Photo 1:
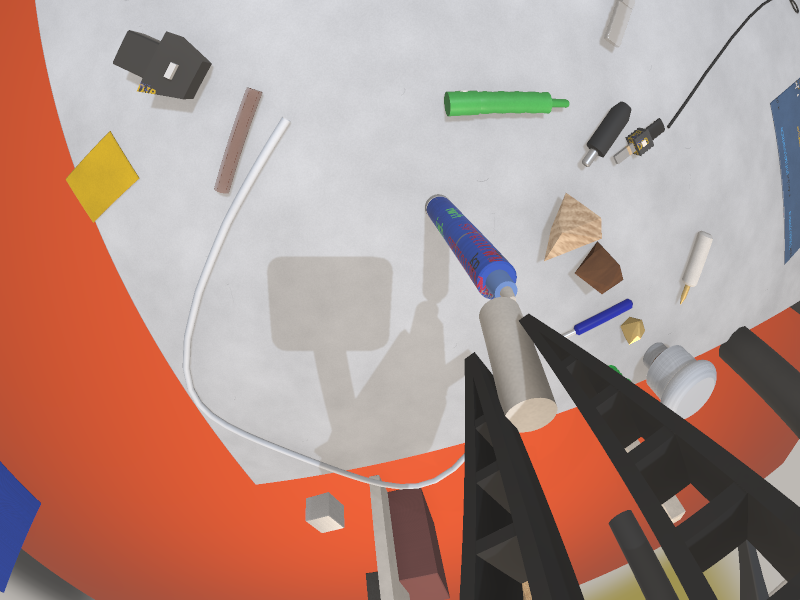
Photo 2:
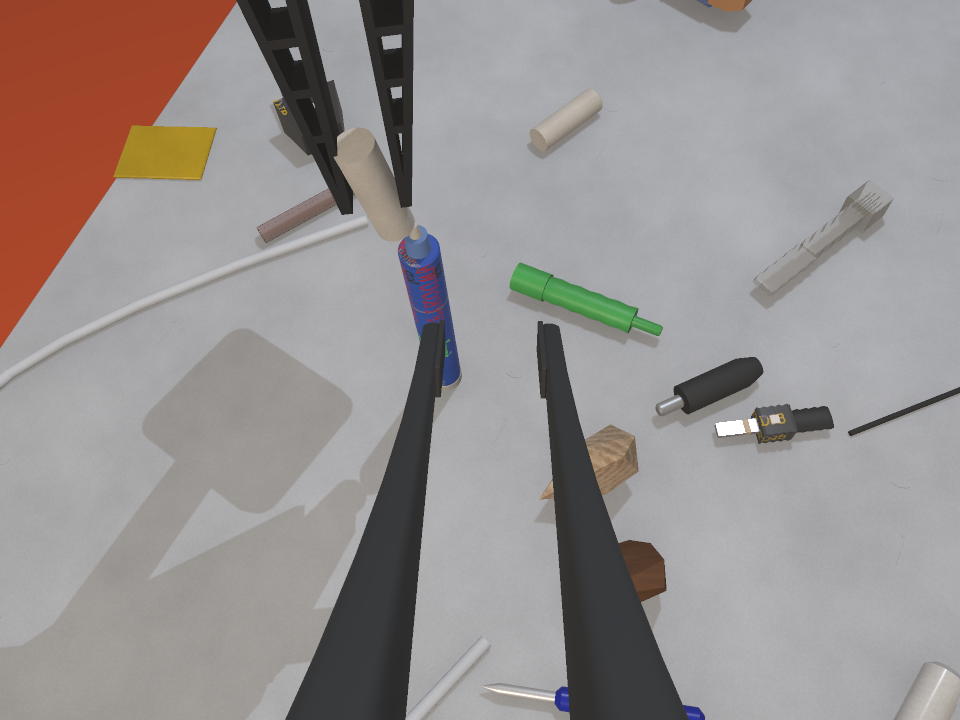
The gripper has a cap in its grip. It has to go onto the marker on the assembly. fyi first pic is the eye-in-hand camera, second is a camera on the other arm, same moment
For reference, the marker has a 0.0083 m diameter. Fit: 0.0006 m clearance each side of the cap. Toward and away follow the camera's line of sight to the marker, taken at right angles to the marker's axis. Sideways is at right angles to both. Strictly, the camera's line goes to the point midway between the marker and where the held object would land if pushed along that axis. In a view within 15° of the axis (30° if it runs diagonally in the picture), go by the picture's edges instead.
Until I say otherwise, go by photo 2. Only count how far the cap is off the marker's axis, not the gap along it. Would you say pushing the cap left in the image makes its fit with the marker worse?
Yes
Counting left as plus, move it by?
-5 mm
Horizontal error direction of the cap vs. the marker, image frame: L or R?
L
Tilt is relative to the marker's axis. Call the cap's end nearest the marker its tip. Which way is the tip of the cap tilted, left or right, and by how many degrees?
Right, 9.5 degrees
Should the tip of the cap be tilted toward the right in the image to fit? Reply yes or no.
no
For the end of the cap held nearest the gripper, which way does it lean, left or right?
left
